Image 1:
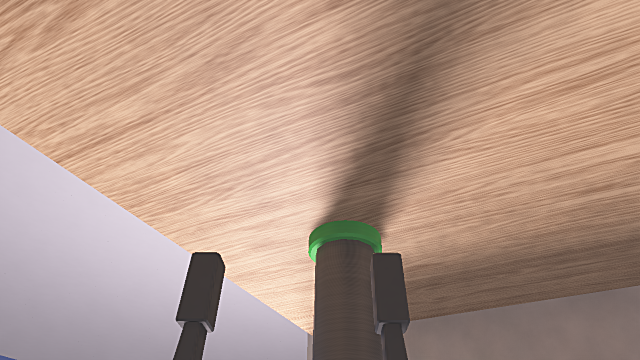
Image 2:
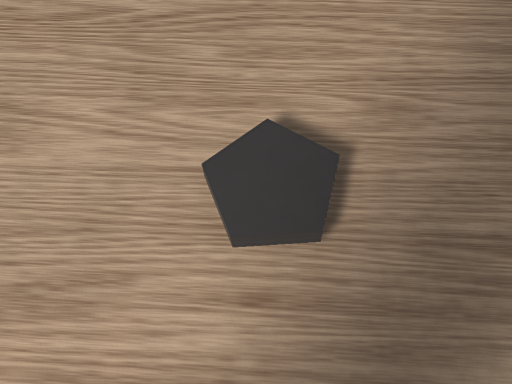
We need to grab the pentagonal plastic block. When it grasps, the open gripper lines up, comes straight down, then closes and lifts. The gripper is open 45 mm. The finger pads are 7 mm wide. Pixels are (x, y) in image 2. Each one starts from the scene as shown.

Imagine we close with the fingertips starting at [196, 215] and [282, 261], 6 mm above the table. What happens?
It slips out as the fingers close.

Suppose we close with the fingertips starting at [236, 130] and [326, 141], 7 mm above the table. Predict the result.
It slips out as the fingers close.
